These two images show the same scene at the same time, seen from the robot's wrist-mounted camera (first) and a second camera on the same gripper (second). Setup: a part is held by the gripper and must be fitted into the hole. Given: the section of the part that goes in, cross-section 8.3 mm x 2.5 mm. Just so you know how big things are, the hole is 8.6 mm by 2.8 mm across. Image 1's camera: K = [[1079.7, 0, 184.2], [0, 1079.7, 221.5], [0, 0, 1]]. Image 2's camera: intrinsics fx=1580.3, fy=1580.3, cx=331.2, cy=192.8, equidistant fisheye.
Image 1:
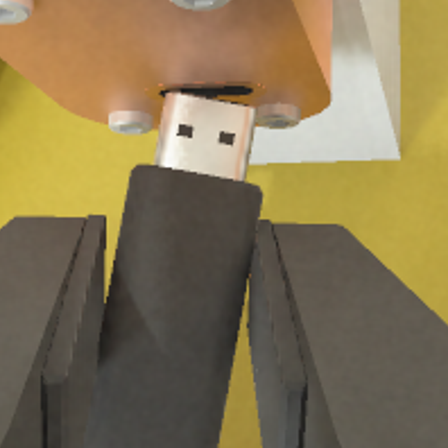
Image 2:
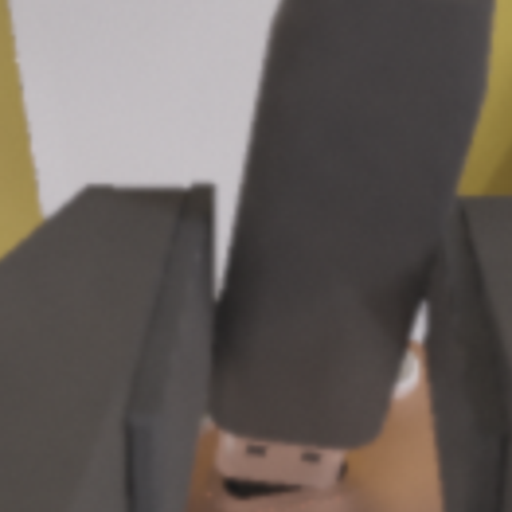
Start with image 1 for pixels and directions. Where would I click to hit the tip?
(212, 100)

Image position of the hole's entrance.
(205, 91)

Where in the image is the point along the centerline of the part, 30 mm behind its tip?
(150, 437)

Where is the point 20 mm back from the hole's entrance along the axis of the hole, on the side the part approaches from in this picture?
(199, 317)

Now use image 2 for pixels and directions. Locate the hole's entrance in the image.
(285, 475)

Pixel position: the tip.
(276, 470)

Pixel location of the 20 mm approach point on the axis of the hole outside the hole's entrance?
(286, 289)

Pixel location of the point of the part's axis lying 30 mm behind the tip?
(361, 124)

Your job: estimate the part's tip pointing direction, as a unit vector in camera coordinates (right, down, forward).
[-0.18, 0.75, 0.64]

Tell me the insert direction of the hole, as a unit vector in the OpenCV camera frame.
[-0.03, 0.68, 0.74]

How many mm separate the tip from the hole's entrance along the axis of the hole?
0.8 mm

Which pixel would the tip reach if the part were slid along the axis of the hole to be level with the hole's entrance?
(276, 476)

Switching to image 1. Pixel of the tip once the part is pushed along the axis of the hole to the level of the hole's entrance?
(212, 91)

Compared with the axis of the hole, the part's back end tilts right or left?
left

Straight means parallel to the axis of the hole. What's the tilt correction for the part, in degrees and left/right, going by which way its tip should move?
9° left

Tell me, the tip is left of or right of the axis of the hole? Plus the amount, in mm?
right, 0.6 mm

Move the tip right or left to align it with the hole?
left

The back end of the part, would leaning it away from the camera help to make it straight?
No

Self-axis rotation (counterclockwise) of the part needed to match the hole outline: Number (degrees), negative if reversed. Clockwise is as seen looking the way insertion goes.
15

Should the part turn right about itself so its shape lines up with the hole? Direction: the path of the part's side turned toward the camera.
no

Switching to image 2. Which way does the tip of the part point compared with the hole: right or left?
Left

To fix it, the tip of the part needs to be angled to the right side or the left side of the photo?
It needs to be angled to the right side.

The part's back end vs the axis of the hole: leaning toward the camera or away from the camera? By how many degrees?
away, 6 deg

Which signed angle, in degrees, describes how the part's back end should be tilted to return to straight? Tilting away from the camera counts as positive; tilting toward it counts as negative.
-6°
